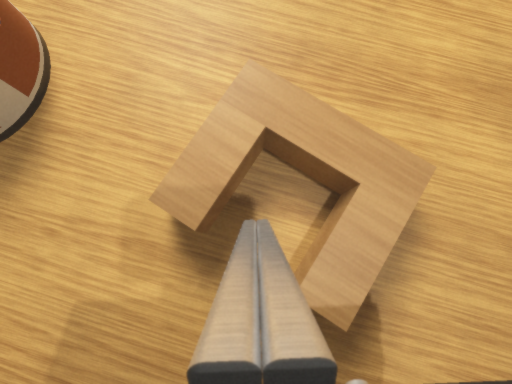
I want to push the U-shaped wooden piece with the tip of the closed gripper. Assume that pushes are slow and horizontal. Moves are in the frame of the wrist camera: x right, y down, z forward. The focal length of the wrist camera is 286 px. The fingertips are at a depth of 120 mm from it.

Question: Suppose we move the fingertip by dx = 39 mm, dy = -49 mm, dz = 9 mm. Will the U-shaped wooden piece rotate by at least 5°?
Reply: No

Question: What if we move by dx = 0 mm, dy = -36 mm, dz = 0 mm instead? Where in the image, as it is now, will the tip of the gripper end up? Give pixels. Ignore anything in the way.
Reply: (256, 151)

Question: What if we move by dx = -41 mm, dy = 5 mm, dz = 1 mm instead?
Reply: (160, 246)

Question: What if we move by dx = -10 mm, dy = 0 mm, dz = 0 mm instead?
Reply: (232, 236)

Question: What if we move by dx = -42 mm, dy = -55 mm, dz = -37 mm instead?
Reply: (113, 66)
